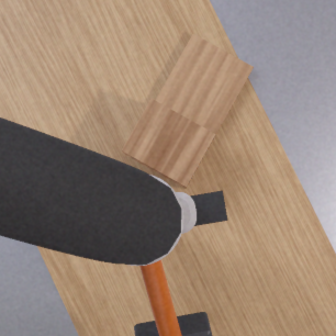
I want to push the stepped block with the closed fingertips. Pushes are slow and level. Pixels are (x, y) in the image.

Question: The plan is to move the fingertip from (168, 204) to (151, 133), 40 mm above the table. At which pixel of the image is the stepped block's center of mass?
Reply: (176, 131)

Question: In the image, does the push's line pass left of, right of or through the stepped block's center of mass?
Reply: Left of it

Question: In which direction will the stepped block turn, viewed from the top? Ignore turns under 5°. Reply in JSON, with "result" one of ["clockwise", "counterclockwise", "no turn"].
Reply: {"result": "clockwise"}
